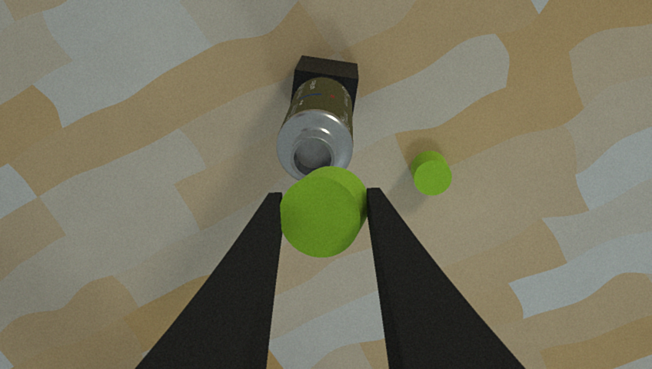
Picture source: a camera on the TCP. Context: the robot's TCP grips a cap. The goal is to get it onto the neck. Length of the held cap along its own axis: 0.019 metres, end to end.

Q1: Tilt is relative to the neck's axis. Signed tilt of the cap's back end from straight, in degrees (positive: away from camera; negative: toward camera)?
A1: -9.3°

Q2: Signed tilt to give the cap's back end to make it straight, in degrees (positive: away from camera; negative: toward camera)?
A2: +9.3°

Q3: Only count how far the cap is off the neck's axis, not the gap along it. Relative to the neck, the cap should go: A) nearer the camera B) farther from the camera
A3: B

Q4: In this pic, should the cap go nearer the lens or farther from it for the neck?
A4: Farther

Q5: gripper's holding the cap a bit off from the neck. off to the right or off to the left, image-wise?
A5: to the right

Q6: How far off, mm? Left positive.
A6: -9 mm

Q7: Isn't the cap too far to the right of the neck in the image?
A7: Yes

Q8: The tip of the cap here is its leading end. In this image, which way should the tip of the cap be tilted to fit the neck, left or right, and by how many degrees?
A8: Left, 11.1 degrees

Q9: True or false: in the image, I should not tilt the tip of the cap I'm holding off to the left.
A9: False
